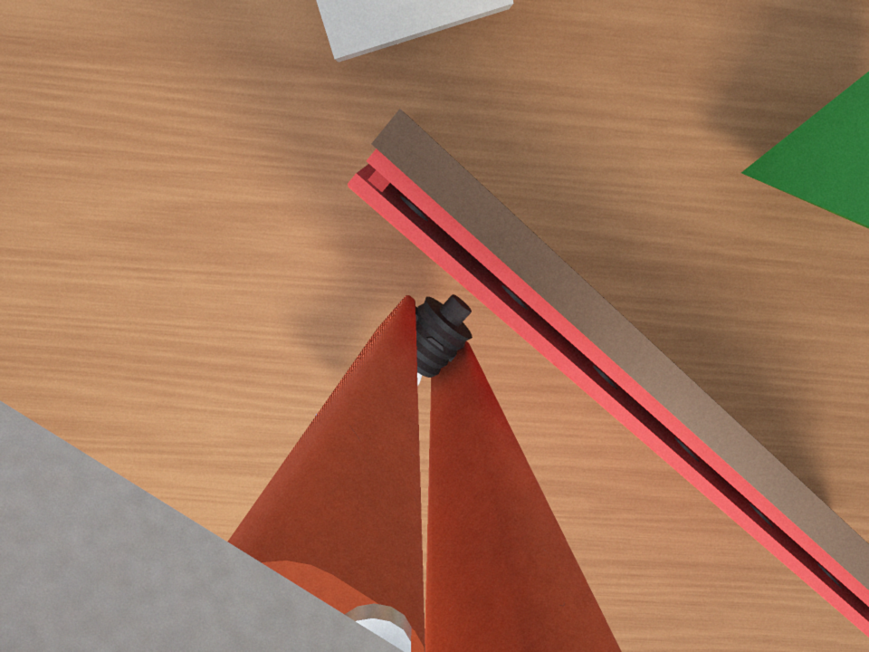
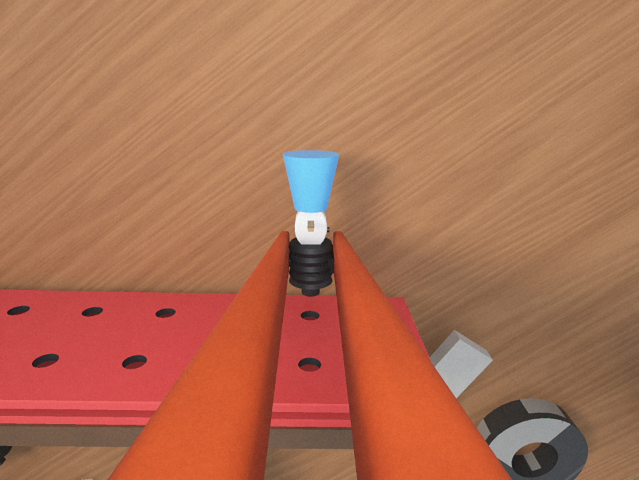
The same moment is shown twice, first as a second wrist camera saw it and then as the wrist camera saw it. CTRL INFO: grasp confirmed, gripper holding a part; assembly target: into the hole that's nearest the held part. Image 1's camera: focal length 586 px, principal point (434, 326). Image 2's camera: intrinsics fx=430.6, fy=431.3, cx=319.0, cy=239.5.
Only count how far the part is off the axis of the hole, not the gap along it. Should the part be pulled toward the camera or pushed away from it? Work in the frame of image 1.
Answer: pushed

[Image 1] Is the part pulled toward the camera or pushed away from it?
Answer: pulled

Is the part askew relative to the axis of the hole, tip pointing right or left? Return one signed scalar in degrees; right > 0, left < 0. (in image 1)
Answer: -1
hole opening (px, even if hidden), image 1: (489, 271)
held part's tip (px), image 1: (462, 302)
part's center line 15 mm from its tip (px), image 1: (423, 345)
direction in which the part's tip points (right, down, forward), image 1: [0.65, -0.72, -0.24]
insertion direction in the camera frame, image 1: [0.66, -0.71, -0.23]
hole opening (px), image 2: (310, 315)
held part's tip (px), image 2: (310, 292)
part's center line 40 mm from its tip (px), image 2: (311, 183)
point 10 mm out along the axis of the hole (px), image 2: (310, 291)
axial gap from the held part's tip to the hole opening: 10.2 mm
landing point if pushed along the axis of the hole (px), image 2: (310, 317)
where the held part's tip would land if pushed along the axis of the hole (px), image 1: (490, 273)
